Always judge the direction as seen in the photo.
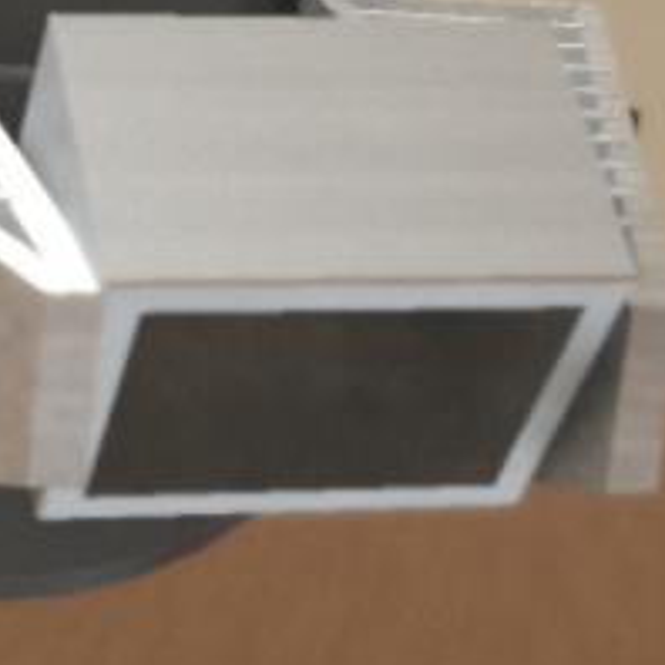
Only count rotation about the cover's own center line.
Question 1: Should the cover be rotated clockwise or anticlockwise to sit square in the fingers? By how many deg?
Clockwise, 5 deg

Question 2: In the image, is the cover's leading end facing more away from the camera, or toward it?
Toward

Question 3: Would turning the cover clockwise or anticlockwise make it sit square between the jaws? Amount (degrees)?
Clockwise, 5 deg
